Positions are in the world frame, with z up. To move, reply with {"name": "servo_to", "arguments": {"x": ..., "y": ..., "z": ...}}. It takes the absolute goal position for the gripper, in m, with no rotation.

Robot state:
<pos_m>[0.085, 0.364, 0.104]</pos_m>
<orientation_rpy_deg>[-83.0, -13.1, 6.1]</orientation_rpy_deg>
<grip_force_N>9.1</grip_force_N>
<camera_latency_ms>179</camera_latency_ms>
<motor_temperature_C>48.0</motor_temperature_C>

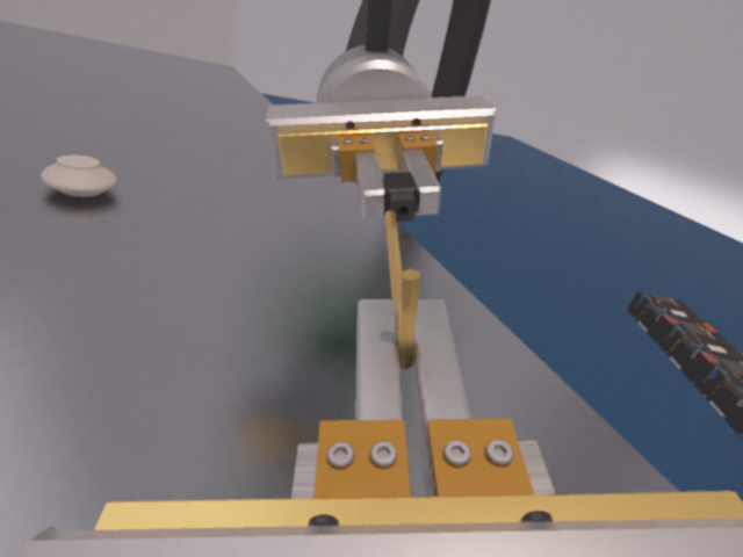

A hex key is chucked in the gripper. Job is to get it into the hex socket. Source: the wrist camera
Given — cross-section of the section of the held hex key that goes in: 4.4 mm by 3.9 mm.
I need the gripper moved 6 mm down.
{"name": "servo_to", "arguments": {"x": 0.085, "y": 0.364, "z": 0.098}}
